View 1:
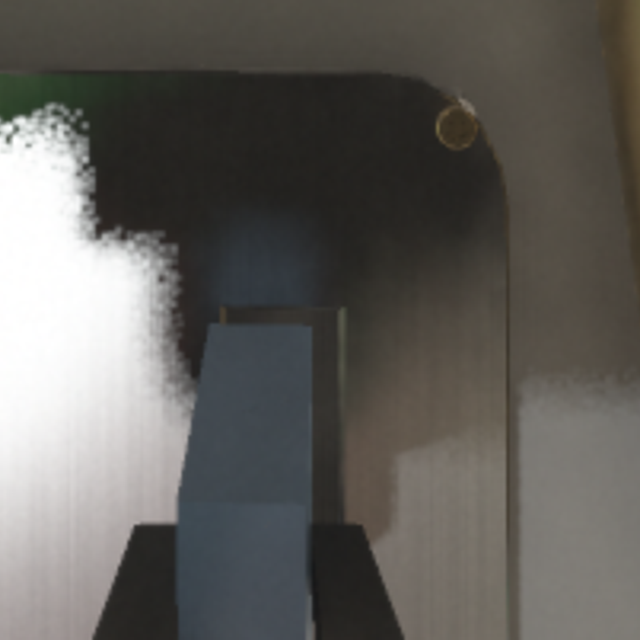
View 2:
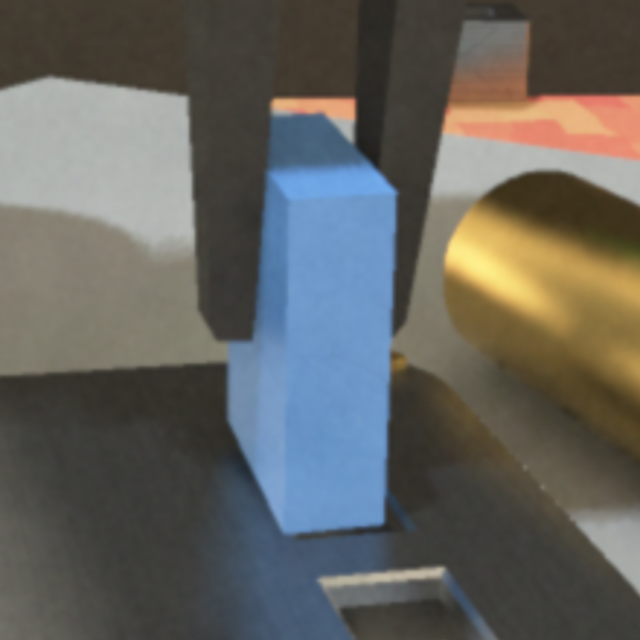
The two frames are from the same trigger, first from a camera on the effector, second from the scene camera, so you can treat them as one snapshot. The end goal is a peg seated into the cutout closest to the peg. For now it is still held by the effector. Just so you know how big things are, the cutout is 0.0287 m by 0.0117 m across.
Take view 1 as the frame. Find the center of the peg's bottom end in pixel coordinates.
[261, 456]
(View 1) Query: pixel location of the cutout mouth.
[282, 452]
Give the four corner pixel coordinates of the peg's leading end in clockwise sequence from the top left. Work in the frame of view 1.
[209, 323], [312, 325], [312, 589], [210, 586]
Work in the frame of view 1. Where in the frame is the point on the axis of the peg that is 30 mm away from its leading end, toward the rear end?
[245, 625]
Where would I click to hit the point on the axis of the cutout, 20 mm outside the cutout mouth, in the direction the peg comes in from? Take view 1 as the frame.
[280, 541]
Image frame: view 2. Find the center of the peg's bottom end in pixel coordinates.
[301, 469]
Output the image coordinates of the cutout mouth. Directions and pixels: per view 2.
[320, 477]
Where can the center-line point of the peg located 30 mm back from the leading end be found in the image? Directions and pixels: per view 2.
[306, 210]
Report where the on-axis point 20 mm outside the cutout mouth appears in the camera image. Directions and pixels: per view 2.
[325, 305]
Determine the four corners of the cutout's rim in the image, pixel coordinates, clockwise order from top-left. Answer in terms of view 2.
[240, 433], [337, 426], [410, 527], [300, 536]
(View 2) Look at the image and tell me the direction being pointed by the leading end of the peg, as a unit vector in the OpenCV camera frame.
[0.00, 0.92, 0.40]
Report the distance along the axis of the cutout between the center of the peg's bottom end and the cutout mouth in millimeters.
1.2 mm
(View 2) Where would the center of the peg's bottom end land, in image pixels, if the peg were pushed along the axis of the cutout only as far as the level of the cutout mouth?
[301, 479]
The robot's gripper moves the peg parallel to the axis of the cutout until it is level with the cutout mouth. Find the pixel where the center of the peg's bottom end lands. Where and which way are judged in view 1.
[261, 452]
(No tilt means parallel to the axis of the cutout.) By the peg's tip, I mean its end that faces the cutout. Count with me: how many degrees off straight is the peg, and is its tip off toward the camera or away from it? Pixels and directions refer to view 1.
4 degrees, toward the camera.
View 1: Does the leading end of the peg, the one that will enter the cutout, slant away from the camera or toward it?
toward
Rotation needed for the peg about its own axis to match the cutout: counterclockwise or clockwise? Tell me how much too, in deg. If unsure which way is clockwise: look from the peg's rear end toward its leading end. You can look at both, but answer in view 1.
0°
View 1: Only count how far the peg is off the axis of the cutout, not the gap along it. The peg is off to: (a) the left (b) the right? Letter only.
a
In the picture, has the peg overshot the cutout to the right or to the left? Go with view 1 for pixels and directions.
It has overshot to the left.
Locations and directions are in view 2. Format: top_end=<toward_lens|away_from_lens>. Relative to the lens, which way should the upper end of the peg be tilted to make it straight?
top_end=away_from_lens
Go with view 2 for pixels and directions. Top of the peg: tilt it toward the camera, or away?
Away
